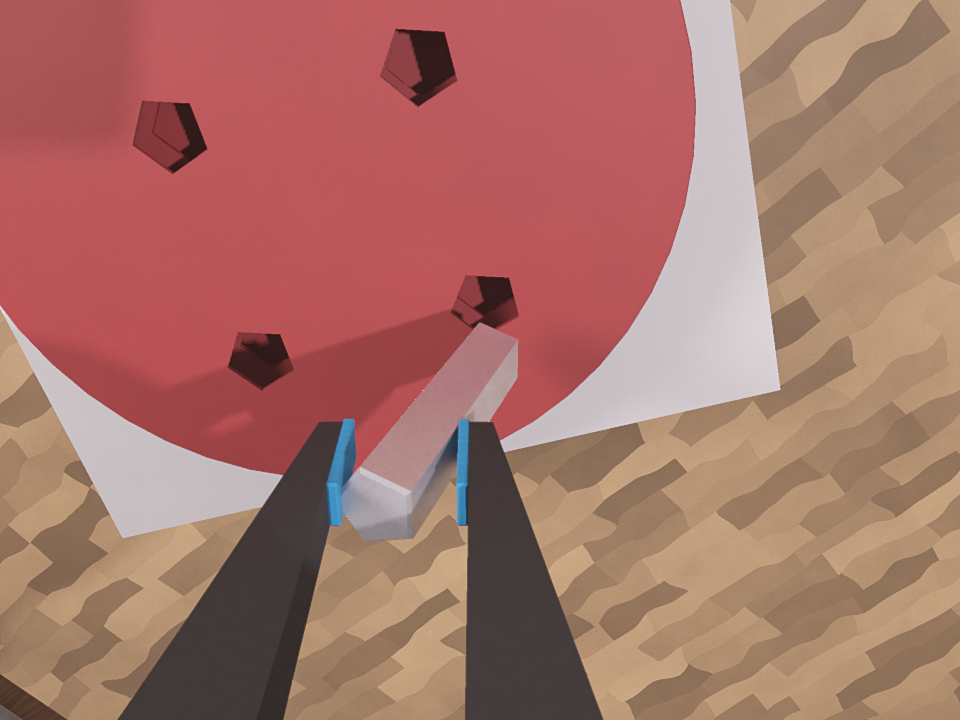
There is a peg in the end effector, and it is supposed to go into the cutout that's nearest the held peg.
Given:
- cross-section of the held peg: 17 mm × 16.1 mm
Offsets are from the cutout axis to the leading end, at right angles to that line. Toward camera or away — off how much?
5.3 mm away from the camera.
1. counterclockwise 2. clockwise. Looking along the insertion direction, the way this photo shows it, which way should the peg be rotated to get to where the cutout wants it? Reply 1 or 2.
1
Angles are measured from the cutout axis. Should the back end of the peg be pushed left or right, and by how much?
Right, 18.8°
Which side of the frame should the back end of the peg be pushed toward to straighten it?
Right
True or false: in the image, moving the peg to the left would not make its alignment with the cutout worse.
True
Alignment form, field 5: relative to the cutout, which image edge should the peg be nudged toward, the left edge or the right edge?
Left edge
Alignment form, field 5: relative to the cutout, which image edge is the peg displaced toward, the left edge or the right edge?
Right edge
